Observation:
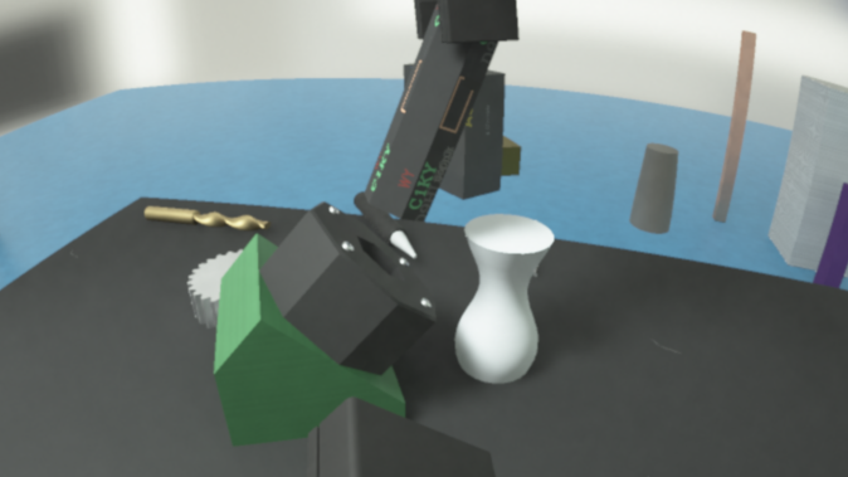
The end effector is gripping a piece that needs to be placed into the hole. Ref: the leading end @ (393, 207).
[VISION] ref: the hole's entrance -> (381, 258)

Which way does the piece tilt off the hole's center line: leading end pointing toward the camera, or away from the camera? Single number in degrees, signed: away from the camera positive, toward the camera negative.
+8
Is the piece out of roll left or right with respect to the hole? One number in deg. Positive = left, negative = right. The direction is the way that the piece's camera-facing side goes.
+4
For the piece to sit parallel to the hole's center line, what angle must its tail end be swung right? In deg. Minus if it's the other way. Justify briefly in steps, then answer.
Leading end at (393, 207)
50 mm back along its center line: (445, 79)
If it were straight, that would be at (485, 105)
The difference has a component of 45.9 px left
At about 2.87 px/mm, that's 45.9 / 2.87 = 16.0 mm
Its tail end leans asin(16.0 / 50) = 19° that way, so its leading end points right
=> +19
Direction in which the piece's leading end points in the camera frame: [-0.32, 0.84, 0.44]
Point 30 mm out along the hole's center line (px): (434, 201)
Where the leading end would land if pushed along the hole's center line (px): (360, 244)
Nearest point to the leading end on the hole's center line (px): (414, 222)
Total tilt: 20°
